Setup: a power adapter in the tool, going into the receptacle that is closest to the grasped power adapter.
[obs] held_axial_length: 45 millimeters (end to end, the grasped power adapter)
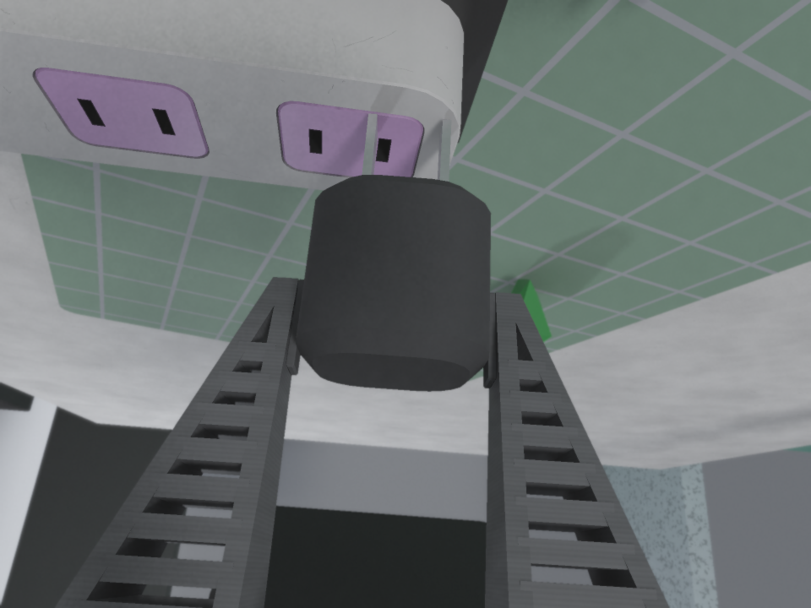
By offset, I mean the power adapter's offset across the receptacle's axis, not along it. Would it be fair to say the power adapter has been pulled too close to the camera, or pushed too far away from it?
pulled
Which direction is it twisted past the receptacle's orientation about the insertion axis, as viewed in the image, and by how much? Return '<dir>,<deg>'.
counterclockwise,5
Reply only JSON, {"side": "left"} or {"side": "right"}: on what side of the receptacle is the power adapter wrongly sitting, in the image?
{"side": "right"}
